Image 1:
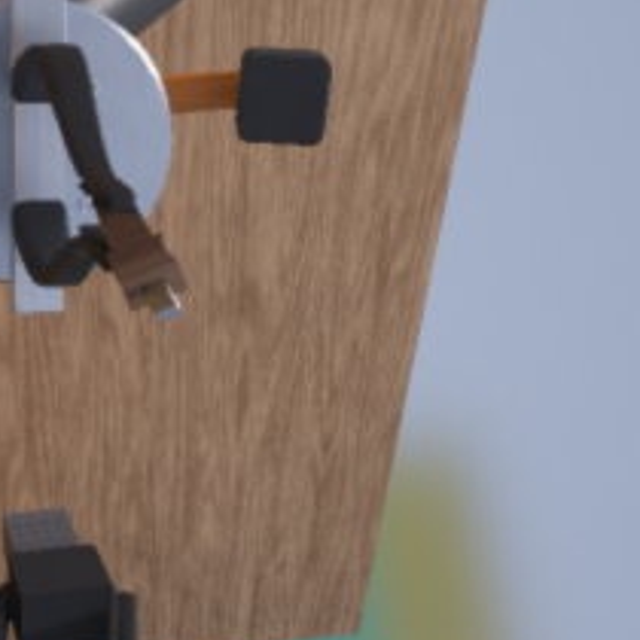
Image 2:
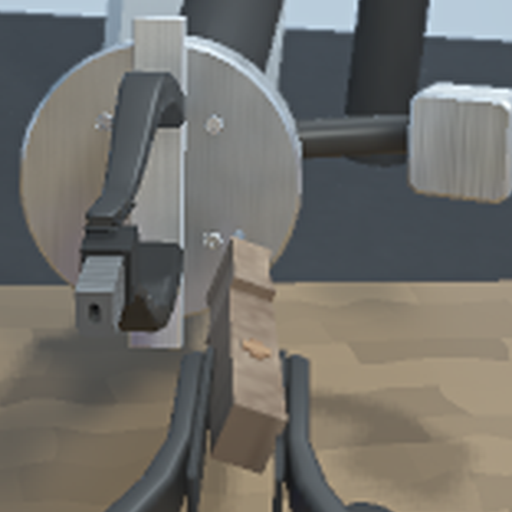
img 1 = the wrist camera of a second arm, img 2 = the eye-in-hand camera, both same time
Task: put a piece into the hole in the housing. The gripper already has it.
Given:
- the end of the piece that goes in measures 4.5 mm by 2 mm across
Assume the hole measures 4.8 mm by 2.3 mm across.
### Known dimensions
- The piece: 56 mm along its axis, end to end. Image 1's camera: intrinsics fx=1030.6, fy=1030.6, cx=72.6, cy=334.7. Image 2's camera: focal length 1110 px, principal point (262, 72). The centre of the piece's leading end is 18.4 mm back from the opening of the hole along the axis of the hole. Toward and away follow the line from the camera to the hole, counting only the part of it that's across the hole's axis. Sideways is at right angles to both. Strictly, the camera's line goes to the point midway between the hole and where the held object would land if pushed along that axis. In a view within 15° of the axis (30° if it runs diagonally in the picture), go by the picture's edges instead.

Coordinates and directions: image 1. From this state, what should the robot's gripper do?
Tilt the piece's back end 7° to the left and 2° away from the viewer, pivoting on its tip. Twist it 22° anticlockwise, as seen from its back end. Shift the piece 37.4 mm to the left and 11.8 mm away from the viewer. Then push it straight in.
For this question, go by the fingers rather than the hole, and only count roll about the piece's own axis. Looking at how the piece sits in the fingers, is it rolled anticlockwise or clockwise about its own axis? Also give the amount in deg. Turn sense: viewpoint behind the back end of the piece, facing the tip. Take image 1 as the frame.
Hard to tell from this view: somewhere between 38° clockwise and 8° clockwise. A closer look or another angle would help.
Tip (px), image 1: (168, 314)
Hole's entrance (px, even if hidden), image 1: (34, 530)
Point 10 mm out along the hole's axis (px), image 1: (22, 499)
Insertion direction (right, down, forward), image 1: [0.22, 0.35, -0.91]
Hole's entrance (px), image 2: (94, 314)
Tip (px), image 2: (235, 241)
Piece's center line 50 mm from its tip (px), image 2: (246, 410)
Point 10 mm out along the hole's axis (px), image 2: (84, 344)
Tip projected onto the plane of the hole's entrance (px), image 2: (242, 191)
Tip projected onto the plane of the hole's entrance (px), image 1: (205, 353)
